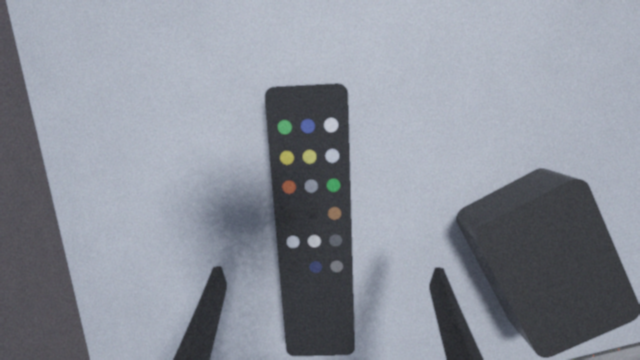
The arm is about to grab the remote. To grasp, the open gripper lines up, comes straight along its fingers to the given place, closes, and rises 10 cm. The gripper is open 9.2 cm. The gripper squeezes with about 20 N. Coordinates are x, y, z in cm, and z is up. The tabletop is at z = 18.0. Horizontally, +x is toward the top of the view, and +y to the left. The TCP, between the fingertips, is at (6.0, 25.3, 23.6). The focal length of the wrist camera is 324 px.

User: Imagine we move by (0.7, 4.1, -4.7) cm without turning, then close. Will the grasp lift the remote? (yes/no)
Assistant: no
